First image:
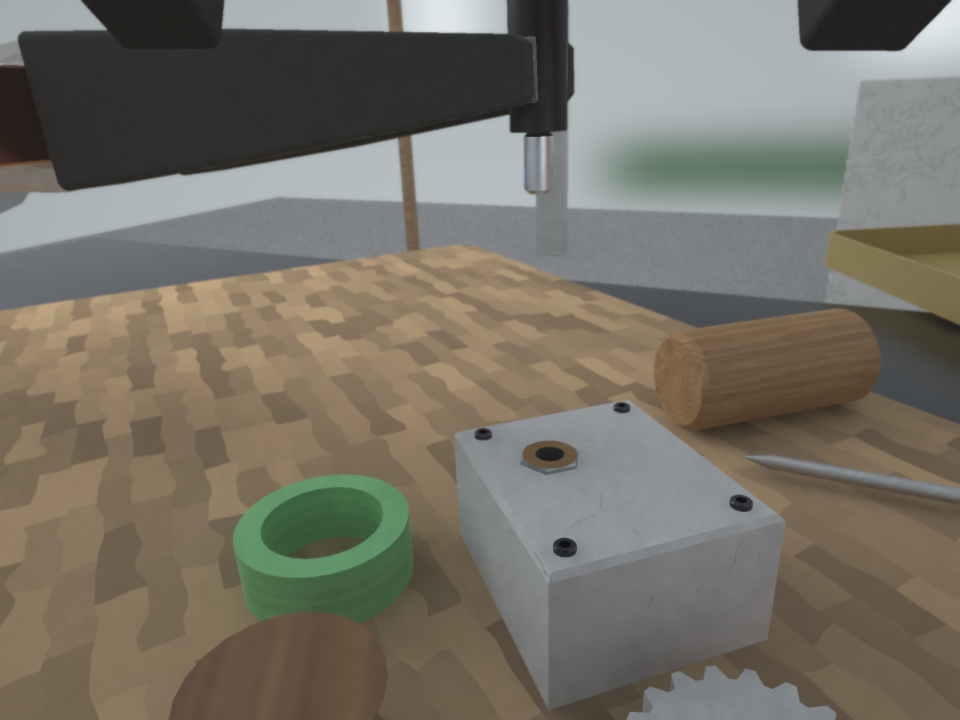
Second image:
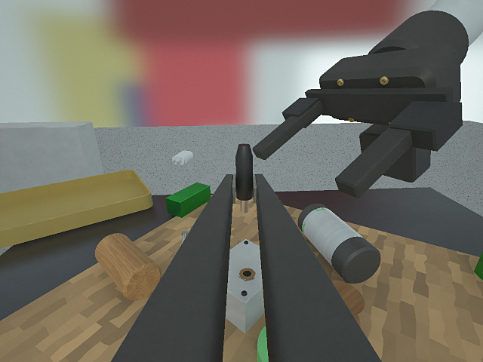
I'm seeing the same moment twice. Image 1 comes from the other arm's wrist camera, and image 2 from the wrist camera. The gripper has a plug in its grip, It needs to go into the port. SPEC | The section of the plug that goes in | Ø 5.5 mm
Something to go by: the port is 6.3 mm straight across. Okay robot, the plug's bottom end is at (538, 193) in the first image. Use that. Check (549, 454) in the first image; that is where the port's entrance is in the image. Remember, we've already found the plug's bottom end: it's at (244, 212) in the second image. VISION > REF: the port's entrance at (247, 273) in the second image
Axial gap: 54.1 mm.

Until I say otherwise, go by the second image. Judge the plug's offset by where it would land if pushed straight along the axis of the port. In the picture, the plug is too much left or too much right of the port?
Too much left

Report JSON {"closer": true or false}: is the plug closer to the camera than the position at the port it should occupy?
{"closer": true}

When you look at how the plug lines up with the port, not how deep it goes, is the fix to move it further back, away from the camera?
Yes

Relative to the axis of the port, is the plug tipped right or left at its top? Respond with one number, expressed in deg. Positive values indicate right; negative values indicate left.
0

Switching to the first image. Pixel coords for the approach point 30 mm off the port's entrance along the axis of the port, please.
(549, 320)

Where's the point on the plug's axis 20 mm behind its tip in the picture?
(538, 77)

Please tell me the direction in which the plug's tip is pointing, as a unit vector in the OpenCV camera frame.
[0.04, 0.93, 0.37]

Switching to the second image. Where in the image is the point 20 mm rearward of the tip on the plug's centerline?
(244, 183)

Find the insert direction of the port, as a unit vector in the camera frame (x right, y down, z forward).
[0.01, 0.92, 0.39]

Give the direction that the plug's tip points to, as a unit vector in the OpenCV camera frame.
[0.01, 0.92, 0.39]

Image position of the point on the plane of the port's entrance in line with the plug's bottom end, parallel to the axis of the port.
(244, 276)

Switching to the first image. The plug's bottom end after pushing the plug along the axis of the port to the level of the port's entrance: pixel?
(540, 447)
